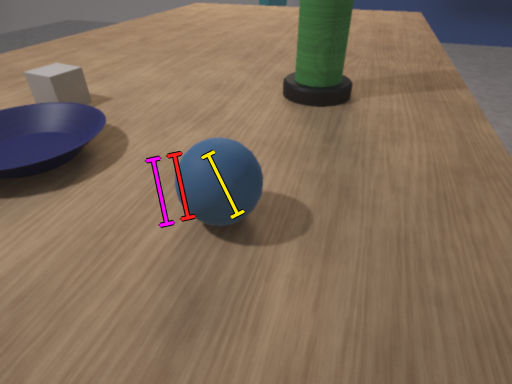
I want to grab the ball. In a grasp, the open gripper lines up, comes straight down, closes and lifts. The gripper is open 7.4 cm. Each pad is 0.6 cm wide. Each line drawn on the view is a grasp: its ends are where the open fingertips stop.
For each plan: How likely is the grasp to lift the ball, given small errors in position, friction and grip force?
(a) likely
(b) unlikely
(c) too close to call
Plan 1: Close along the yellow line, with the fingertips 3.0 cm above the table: a
